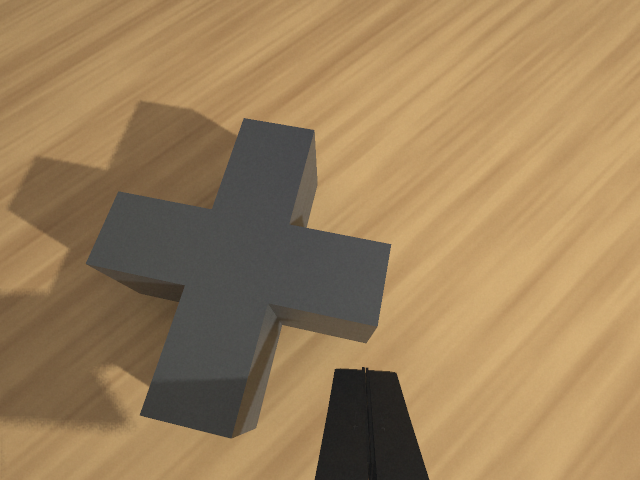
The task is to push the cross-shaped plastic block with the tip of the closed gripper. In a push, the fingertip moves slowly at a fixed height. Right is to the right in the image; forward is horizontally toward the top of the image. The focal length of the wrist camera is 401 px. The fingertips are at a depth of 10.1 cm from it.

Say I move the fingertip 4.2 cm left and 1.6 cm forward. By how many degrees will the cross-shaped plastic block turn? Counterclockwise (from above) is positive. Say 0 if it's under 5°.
-27
